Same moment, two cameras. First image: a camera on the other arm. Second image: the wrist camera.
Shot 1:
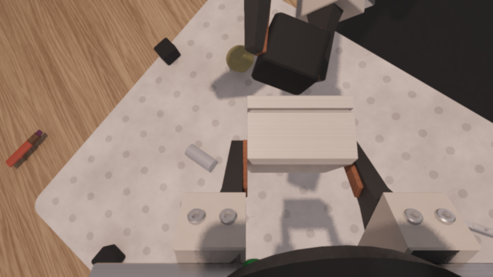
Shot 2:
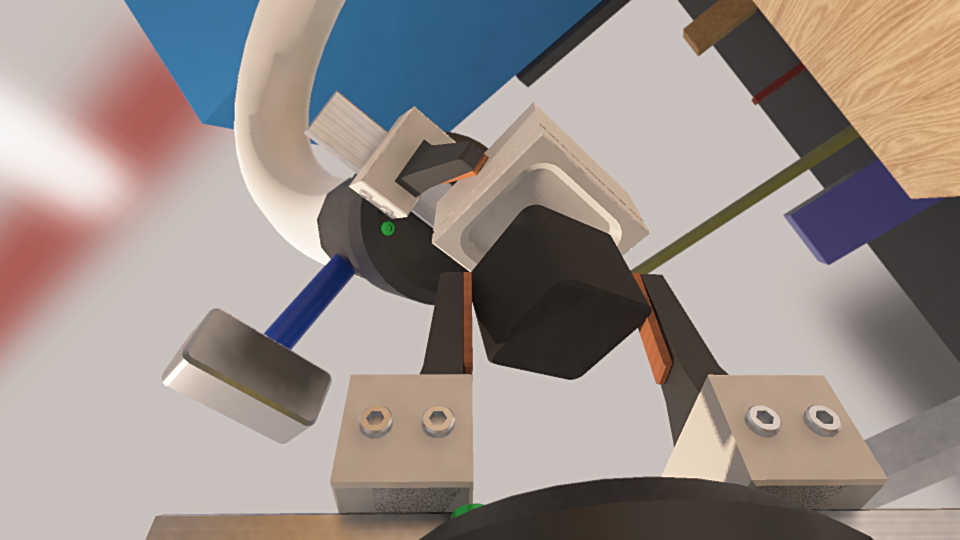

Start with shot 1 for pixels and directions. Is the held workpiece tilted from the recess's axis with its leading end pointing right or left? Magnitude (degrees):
17.8 degrees left

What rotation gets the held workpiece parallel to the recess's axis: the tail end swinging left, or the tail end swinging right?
left

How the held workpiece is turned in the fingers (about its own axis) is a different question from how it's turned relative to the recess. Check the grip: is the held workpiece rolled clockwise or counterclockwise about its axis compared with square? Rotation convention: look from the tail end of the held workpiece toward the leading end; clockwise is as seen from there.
clockwise

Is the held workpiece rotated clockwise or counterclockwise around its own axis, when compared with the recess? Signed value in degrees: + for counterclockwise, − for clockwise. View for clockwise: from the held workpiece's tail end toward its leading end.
10.1

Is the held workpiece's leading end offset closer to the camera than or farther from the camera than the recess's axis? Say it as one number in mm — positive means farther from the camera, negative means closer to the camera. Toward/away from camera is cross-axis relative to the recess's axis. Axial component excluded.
1
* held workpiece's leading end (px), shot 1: (281, 79)
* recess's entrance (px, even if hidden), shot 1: (291, 110)
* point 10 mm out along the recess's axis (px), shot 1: (291, 87)
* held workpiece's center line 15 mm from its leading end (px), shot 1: (291, 48)
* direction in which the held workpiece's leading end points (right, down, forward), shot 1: [-0.30, 0.94, -0.16]
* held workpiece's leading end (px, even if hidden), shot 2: (538, 258)
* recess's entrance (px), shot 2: (540, 238)
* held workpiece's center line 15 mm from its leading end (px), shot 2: (560, 312)
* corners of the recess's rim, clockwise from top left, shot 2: (461, 242), (541, 164), (620, 235), (539, 302)
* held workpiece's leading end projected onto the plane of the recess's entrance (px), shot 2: (532, 226)
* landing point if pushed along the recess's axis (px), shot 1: (282, 111)

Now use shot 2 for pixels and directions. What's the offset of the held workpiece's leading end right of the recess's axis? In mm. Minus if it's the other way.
-1

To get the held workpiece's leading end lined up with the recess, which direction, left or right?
right
